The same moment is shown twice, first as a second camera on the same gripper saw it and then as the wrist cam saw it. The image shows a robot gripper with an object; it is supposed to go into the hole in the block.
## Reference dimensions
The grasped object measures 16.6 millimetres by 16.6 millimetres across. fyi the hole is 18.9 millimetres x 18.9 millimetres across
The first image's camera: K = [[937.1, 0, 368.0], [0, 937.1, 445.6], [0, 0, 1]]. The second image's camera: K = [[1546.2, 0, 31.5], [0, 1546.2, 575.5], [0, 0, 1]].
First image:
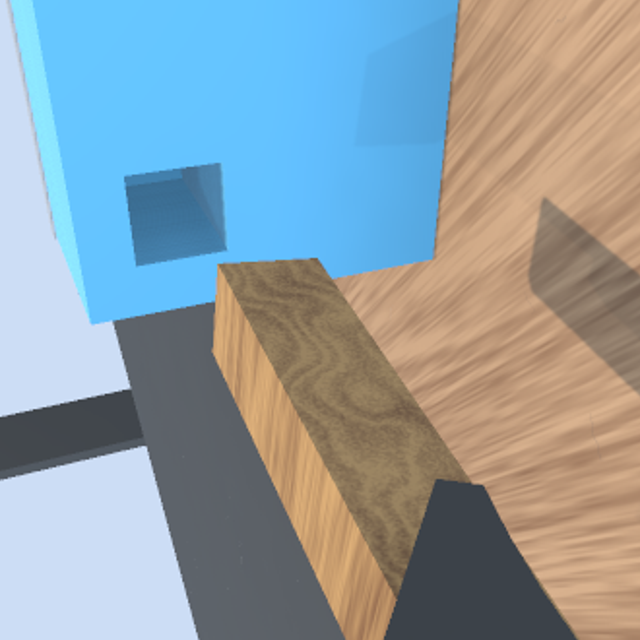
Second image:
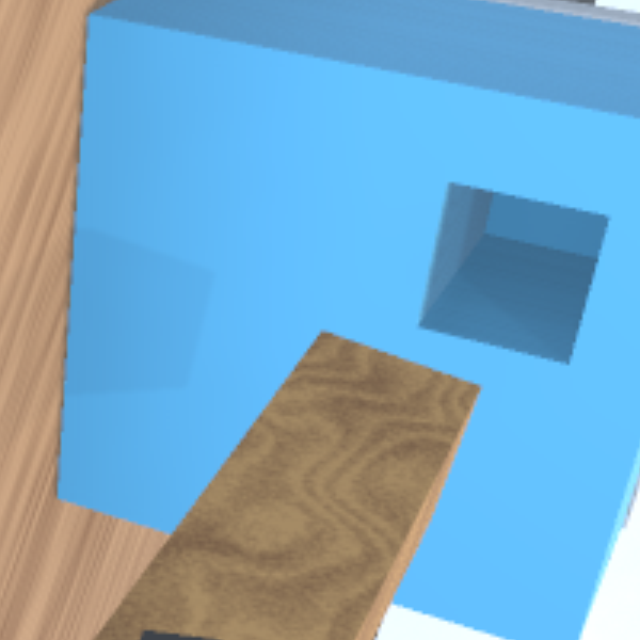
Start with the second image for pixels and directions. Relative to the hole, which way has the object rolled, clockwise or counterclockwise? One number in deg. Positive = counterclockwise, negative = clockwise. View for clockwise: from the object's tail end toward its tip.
-7
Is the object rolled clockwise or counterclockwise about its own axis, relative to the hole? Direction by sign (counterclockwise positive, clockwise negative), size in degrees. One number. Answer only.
-7
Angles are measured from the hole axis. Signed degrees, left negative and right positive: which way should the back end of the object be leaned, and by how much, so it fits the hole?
-2°
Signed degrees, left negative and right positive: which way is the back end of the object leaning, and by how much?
+2°
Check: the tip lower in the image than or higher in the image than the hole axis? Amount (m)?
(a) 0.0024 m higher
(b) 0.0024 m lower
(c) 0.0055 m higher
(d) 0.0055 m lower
b
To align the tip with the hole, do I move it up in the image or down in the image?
Up
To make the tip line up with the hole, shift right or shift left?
Right
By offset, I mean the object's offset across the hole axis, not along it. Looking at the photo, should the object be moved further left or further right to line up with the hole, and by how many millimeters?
Further right, 3.8 mm
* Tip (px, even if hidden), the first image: [263, 303]
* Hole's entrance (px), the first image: [178, 215]
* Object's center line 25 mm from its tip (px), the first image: [313, 392]
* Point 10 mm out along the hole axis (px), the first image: [193, 239]
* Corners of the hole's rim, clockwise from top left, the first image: [123, 176], [223, 162], [228, 250], [136, 266]
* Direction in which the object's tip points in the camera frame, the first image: [-0.37, -0.62, 0.69]
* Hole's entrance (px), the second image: [508, 274]
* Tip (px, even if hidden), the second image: [378, 425]
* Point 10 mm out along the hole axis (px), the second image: [488, 304]
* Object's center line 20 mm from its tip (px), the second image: [323, 518]
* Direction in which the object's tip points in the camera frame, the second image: [0.43, -0.51, 0.75]
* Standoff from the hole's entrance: 0.0393 m
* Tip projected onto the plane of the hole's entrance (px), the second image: [473, 287]
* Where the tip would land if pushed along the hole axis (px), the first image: [196, 199]
